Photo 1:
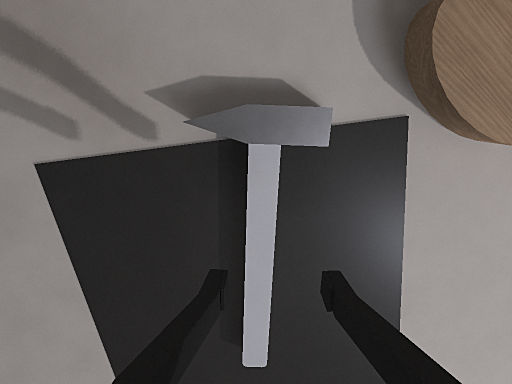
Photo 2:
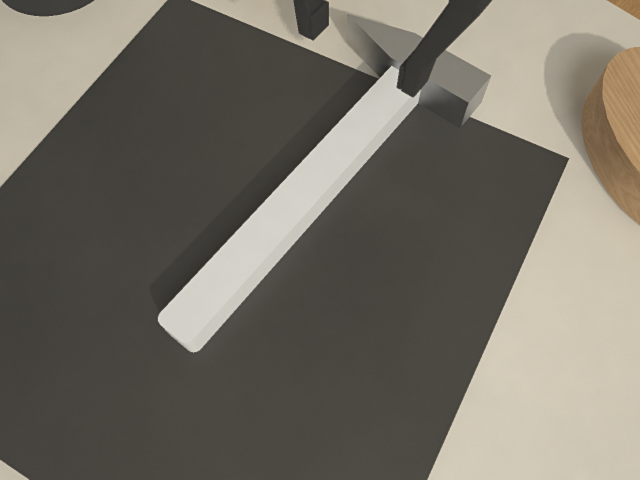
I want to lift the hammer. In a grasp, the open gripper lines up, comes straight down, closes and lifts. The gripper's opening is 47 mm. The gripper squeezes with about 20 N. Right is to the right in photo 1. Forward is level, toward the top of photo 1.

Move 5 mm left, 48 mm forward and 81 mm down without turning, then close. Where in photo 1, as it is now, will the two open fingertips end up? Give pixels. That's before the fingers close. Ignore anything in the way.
(230, 158) and (293, 159)

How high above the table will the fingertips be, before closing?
11 mm

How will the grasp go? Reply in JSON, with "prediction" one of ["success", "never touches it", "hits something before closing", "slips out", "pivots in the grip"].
{"prediction": "success"}

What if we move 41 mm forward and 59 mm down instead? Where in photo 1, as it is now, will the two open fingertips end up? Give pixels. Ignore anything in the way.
(235, 174) and (305, 175)

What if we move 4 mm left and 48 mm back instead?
(223, 353) and (307, 354)

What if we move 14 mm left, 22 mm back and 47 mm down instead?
(215, 265) and (282, 266)

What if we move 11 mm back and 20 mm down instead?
(232, 275) and (311, 276)
